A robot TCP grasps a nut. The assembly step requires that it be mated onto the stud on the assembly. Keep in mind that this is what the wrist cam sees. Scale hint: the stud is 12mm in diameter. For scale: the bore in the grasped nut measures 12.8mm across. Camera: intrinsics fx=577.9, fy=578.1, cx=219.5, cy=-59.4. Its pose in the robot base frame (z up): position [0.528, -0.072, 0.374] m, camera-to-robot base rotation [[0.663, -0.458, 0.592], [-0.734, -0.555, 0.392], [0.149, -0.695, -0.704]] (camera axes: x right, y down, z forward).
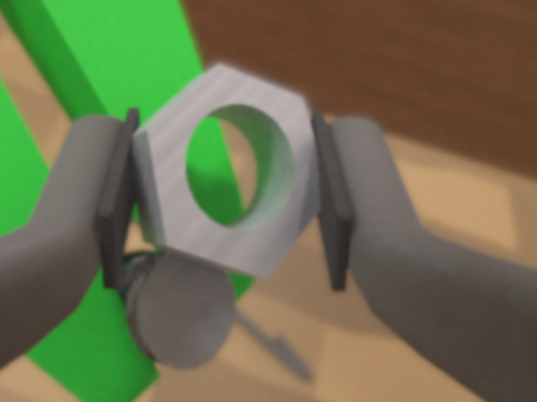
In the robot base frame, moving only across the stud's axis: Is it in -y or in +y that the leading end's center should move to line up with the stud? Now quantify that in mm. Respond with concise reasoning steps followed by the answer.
Move down in the image ≈ 12.7 mm, along [-0.47, -0.84, -0.26]
Move away from the camera ≈ -5.7 mm, along [0.88, -0.45, -0.14]
y: 12.7 × -0.84 + -5.7 × -0.45 = -8.1 mm
So: 8.1 mm -y
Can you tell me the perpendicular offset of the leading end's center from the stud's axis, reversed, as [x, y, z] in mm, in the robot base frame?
[-11.0, -8.2, -2.5]
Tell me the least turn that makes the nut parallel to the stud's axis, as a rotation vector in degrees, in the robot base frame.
[-5, 4, 1]
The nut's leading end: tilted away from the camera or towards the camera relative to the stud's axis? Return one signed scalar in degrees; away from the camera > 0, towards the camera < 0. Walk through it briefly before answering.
Leading end at [209, 171]
10 mm back along its center line: [240, 164]
If it were straight, that would be at [240, 154]
The difference has a component of 2.4 px towards the camera
At about 8.35 px/mm, that's 2.4 / 8.35 = 0.3 mm
Its rear end leans asin(0.3 / 10) = 2° that way, so its leading end points away from the camera
So: +2
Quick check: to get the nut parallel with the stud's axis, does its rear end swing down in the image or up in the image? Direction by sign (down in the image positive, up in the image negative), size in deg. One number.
-6
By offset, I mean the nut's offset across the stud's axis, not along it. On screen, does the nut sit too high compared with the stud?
Yes
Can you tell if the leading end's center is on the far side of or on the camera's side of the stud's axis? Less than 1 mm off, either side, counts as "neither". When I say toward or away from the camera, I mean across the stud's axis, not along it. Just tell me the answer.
Far side
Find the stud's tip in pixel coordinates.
[188, 304]
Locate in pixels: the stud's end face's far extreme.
[234, 287]
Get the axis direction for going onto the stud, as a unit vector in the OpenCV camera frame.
[-0.36, 0.50, 0.79]
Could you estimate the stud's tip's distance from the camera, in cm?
7.6 cm
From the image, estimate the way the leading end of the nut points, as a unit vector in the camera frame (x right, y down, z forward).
[-0.36, 0.41, 0.84]
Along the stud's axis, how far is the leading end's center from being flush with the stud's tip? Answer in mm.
1.3 mm
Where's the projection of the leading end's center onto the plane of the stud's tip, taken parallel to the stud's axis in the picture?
[205, 173]
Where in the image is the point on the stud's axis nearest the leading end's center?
[192, 304]
